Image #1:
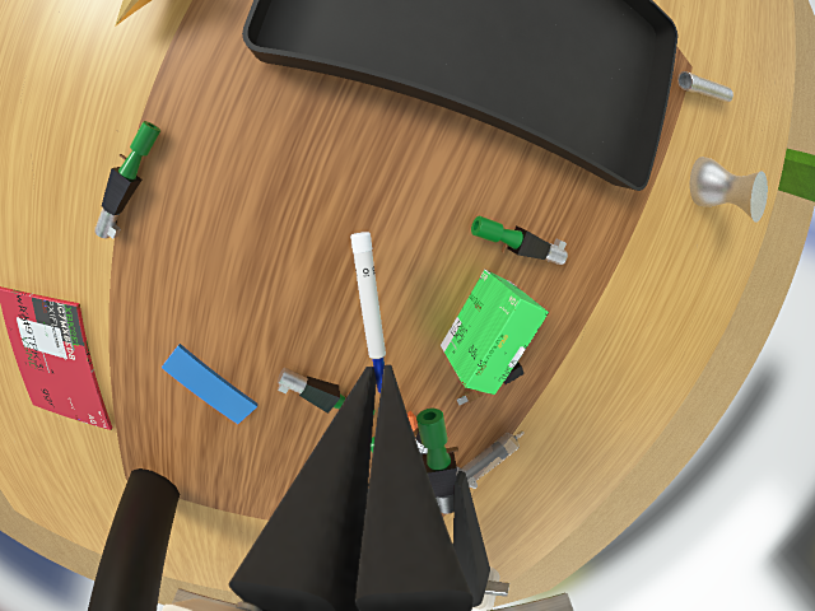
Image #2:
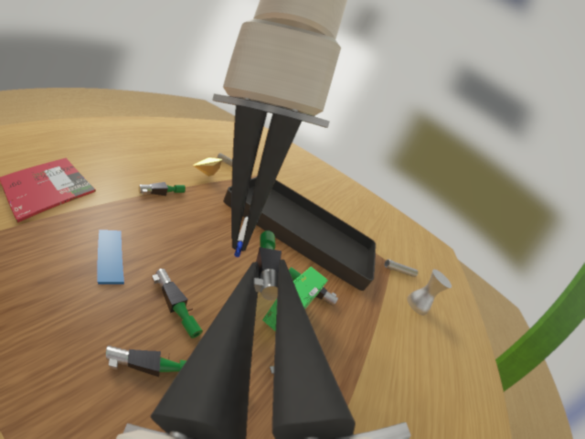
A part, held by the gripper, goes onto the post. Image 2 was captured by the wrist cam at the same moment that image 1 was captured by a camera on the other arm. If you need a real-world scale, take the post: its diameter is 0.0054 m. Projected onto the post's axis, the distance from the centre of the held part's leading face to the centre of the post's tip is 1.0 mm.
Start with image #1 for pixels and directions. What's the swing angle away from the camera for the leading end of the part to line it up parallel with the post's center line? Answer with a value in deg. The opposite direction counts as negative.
0
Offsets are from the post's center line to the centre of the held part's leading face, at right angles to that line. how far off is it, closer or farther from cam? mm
closer, 24.5 mm
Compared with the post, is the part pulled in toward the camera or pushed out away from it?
Pulled in
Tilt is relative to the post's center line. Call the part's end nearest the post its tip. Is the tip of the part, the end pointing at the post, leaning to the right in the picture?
No
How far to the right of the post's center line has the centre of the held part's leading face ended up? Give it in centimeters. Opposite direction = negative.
1.99
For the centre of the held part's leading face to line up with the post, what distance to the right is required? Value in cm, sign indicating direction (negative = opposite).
-1.99
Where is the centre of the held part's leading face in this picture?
(429, 416)
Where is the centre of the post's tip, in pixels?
(383, 390)
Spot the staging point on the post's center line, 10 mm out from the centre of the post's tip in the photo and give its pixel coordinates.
(385, 406)
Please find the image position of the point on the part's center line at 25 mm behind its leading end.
(437, 454)
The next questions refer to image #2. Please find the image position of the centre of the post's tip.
(237, 254)
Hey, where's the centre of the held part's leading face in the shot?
(267, 237)
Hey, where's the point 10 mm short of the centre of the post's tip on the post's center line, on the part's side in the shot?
(235, 260)
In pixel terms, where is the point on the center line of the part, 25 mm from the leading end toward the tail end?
(268, 253)
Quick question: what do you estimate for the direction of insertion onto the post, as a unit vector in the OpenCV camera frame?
[-0.05, -0.35, 0.94]
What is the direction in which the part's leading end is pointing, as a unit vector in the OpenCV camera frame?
[-0.13, -0.38, 0.92]
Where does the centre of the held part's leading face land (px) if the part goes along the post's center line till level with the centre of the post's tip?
(267, 236)
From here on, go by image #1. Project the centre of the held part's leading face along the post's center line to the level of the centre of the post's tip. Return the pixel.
(429, 414)
